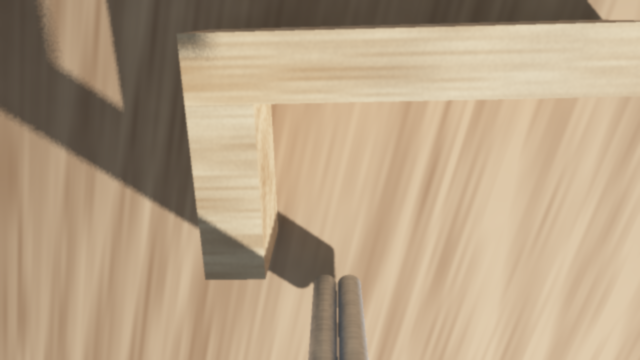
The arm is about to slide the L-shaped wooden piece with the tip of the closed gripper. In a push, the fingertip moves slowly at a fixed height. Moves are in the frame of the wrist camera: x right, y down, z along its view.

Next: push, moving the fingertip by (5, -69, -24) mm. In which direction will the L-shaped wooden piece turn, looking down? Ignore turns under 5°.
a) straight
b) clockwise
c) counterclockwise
a

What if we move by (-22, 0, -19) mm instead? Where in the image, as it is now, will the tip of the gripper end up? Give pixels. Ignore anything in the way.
(246, 317)

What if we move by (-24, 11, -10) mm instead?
(246, 348)

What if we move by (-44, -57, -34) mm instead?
(130, 65)
